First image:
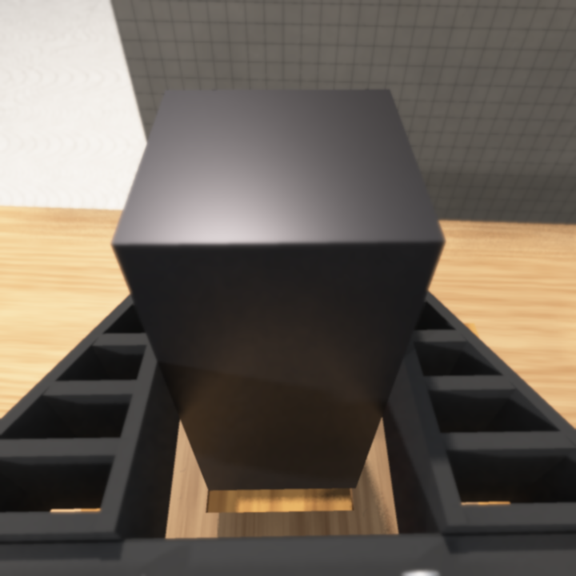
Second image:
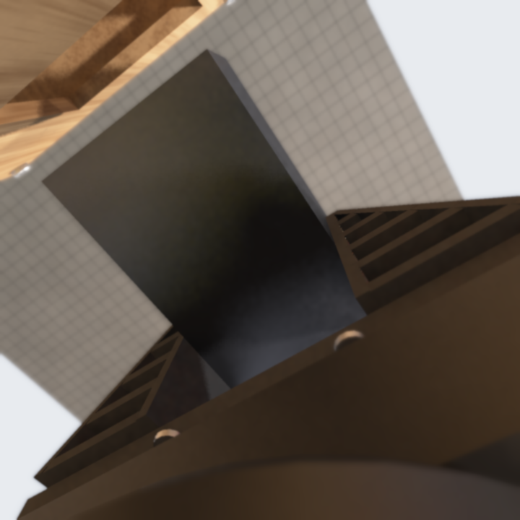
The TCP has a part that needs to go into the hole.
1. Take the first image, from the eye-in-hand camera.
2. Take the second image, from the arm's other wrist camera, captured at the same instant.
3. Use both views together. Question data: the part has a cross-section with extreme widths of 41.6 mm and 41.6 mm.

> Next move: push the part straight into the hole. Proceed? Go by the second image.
Yes. It's lined up and straight, so push it straight in.
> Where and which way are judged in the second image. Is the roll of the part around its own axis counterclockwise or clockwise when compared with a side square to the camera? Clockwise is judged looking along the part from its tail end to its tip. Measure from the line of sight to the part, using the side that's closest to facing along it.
Counterclockwise
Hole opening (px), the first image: (279, 439)
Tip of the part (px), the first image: (281, 419)
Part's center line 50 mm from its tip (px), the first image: (280, 323)
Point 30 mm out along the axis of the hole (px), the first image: (278, 395)
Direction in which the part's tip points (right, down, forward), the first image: [-0.01, 0.66, 0.75]
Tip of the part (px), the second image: (147, 110)
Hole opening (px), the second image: (109, 57)
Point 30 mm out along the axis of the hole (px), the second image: (194, 169)
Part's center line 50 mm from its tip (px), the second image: (266, 269)
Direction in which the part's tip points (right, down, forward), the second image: [-0.56, -0.75, -0.34]
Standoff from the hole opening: 13 mm
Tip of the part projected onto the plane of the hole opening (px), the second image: (108, 59)
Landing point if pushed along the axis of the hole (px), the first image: (281, 436)
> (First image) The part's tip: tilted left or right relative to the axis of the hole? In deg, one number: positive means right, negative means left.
0
